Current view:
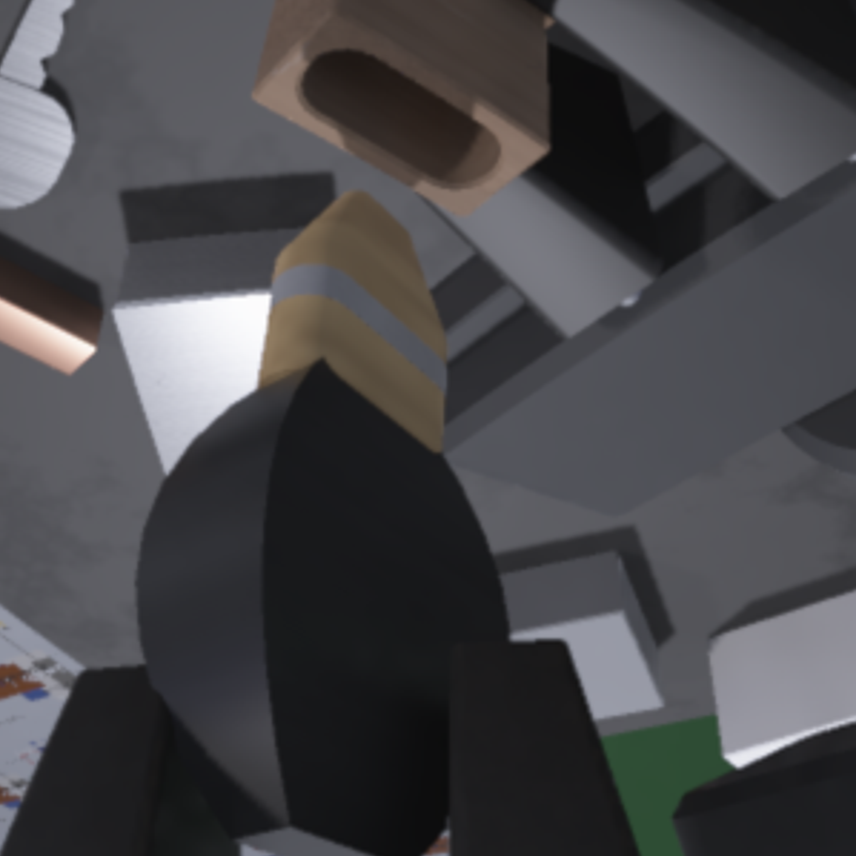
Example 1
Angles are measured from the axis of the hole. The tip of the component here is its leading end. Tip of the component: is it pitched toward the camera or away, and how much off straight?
Toward, 1.9°
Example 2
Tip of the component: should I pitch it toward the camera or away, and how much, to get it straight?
Away, 1.9°
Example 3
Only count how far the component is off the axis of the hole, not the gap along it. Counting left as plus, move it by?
-1.5 mm
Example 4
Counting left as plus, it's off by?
1.5 mm
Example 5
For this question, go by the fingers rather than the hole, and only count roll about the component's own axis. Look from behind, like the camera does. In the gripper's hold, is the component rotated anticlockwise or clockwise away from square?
It's rotated anticlockwise by 29.4 degrees.
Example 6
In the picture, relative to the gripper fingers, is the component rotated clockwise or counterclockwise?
It's rotated counterclockwise.
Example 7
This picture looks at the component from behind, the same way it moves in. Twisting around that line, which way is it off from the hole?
Clockwise.
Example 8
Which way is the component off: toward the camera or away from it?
Away from the camera, 8.0 mm.
